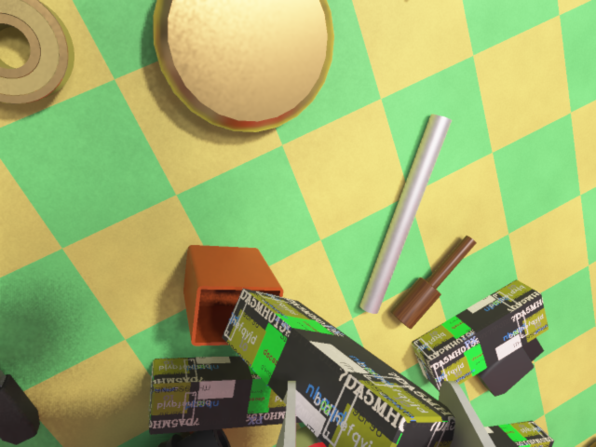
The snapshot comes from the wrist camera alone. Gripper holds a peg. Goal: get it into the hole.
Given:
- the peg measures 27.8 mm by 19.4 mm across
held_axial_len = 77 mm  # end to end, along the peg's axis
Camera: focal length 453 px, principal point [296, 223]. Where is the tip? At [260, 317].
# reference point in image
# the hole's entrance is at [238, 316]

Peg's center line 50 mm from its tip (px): [349, 392]
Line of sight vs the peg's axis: 43°
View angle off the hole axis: 31°
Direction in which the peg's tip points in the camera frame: [-0.58, -0.29, 0.76]
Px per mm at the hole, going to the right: 2.6
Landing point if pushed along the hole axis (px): [256, 308]
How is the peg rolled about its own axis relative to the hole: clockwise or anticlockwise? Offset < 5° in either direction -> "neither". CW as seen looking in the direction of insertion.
Clockwise
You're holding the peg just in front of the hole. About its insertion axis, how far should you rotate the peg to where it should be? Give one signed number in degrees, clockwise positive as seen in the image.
-18°
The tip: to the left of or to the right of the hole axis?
Right
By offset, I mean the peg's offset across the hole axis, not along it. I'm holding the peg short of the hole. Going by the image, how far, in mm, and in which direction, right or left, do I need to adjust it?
7.8 mm, left
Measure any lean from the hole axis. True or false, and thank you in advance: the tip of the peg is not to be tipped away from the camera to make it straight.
False
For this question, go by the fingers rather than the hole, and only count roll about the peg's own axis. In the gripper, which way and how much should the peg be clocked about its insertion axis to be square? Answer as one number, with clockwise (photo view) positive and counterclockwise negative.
-29°
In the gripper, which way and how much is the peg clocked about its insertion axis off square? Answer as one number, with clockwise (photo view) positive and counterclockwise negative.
29°
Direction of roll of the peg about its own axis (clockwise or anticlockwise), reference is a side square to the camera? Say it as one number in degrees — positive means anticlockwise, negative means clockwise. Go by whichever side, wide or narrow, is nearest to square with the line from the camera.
+22
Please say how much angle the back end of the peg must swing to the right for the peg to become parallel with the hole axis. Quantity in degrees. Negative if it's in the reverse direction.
-17
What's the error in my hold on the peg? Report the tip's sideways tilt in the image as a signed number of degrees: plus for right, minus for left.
-17°
